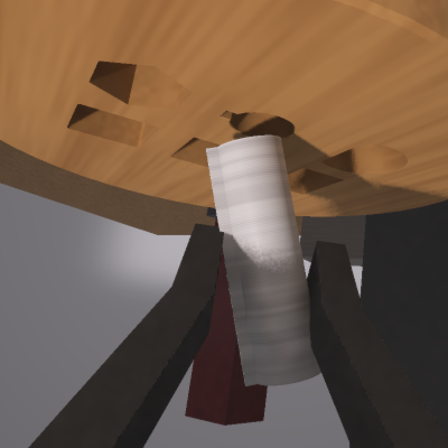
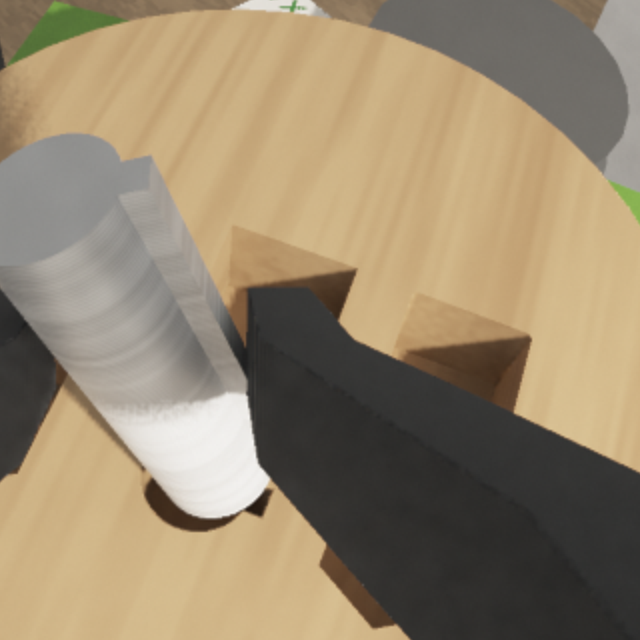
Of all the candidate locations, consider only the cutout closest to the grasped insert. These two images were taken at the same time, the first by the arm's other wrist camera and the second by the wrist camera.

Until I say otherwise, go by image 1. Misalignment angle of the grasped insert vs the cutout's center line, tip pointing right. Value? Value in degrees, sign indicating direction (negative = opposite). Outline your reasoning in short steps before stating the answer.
Tip at (248, 143)
50 mm back along its center line: (277, 307)
If it were straight, that would be at (225, 309)
The difference has a component of 52.8 px right
At about 3.47 px/mm, that's 52.8 / 3.47 = 15.2 mm
Its back end leans asin(15.2 / 50) = 18° that way, so its tip points left
Answer: -18

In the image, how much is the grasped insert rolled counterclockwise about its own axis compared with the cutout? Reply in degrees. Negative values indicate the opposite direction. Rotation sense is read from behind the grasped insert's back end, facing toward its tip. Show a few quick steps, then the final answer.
Across its tip, its midline runs from (211, 149) to (285, 138)
Matched to the cutout, that would run from (214, 146) to (281, 141)
So it's rolled about 22° counterclockwise
Answer: 22

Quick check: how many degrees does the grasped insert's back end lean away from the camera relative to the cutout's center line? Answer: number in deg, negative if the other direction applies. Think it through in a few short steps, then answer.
If it were straight, the grasped insert would be seen about 69° from end-on
It's seen about 79° from end-on
Its back end leans 79 - 69 = 10° farther from the camera, so its tip points closer to the camera
Answer: 10

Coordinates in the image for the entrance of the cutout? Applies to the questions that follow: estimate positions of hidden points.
(262, 126)

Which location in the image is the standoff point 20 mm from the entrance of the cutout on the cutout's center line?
(254, 188)

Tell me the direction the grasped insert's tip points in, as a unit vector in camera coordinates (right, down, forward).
[-0.18, -0.98, 0.11]

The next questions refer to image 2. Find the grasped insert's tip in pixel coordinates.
(217, 464)

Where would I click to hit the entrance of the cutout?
(197, 475)

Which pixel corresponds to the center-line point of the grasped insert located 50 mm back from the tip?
(105, 296)

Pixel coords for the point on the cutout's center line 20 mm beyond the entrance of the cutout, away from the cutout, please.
(197, 437)

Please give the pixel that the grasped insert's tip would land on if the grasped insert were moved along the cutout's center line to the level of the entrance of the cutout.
(216, 475)

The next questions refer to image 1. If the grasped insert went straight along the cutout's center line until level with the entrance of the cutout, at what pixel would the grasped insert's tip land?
(251, 125)
